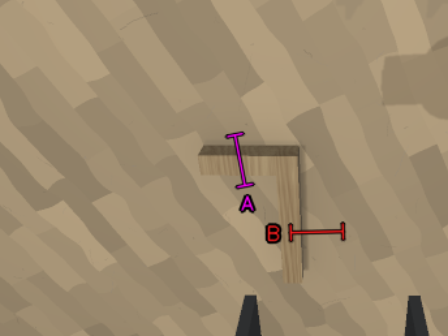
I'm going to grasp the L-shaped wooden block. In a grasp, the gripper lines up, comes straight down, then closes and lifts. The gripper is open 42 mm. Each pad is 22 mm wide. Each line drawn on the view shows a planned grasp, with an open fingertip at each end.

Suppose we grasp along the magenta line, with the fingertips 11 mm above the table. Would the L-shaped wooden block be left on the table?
No.
